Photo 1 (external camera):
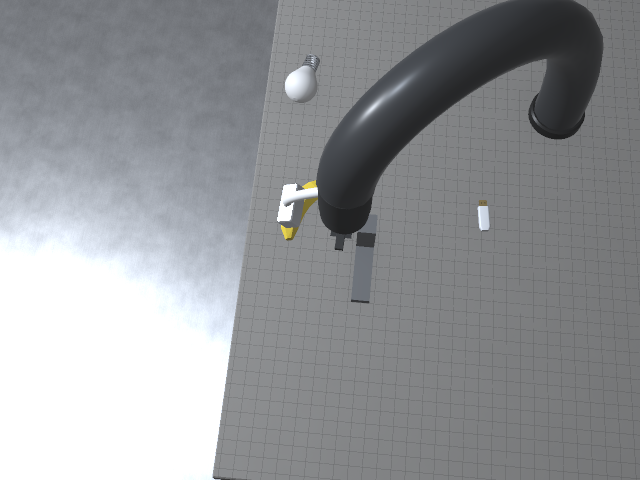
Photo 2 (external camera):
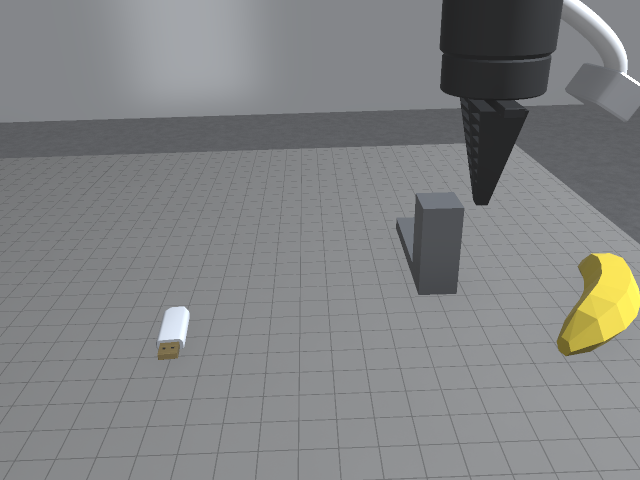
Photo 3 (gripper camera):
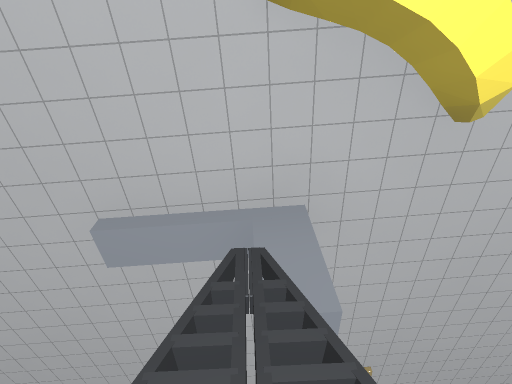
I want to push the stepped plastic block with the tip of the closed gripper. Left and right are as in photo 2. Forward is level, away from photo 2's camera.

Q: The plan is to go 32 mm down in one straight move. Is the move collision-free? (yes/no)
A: yes
